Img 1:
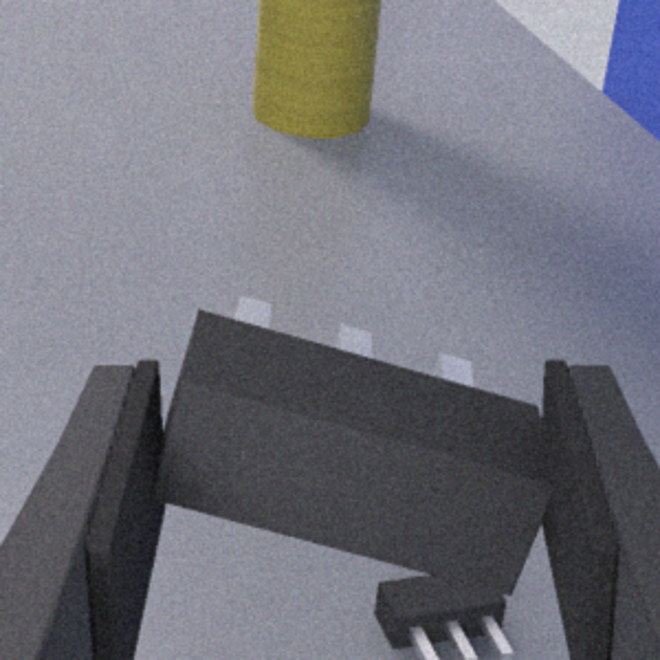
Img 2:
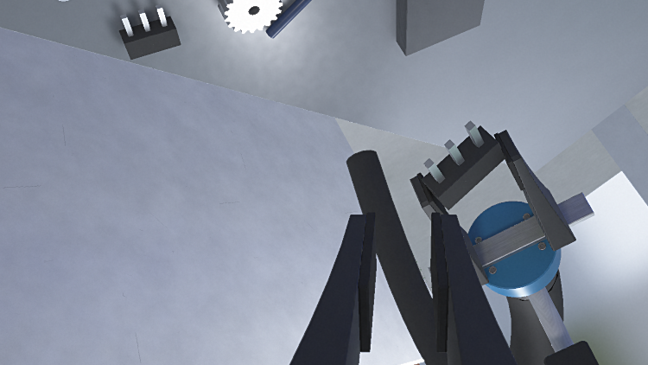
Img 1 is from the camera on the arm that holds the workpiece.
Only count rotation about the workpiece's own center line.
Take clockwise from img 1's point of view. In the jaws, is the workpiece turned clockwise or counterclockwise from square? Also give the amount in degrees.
Clockwise, 17 degrees

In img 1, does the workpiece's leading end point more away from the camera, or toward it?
Away
